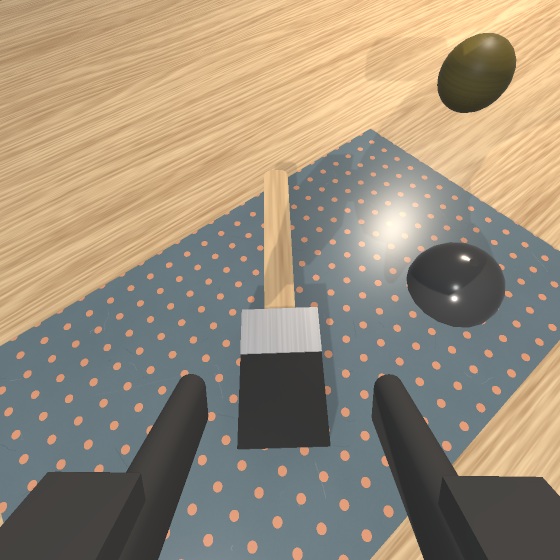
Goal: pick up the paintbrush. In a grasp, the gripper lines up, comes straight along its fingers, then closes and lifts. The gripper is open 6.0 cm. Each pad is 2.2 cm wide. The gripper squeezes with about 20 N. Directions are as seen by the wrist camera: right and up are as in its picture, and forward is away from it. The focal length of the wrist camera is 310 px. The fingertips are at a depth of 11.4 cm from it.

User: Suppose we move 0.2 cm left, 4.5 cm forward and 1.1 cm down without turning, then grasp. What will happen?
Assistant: It's held firmly, and lifts cleanly.
